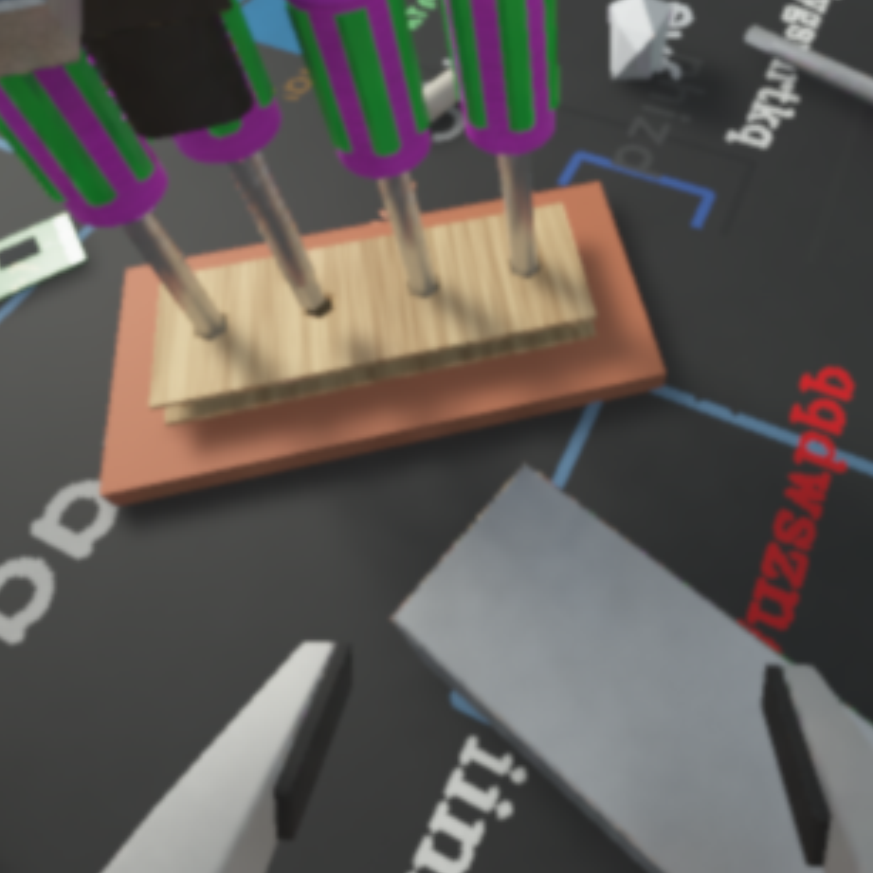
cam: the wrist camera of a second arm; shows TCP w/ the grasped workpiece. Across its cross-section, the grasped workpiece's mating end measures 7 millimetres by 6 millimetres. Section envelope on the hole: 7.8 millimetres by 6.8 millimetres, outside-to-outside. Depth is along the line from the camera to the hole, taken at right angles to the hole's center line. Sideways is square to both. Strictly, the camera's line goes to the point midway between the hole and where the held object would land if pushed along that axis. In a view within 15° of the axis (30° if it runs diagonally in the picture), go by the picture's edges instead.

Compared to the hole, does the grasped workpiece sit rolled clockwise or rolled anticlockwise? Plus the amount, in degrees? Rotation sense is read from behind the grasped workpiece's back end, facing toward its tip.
Hard to tell from this view: somewhere between 8° clockwise and 23° anticlockwise. A closer look or another angle would help.

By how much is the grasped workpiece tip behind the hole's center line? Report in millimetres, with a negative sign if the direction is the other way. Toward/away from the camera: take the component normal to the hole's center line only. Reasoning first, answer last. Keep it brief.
Tip at [312, 299], hole at [318, 304]
Gap along the axis ≈ 9.4 mm
Pushed straight in, it lands at [322, 320]
Its miss has a component of 15.8 px toward the viewer
Scale that way ≈ 3.14 px/mm
Offset = 15.8 / 3.14 = 5.0 mm
Answer: -5.0
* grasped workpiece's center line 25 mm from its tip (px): [281, 235]
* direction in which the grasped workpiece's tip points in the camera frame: [0.01, 0.57, 0.82]
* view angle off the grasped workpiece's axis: 37°
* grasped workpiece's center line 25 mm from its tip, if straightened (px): [280, 233]
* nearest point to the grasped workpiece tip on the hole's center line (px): [308, 282]
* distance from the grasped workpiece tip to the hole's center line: 5.1 mm
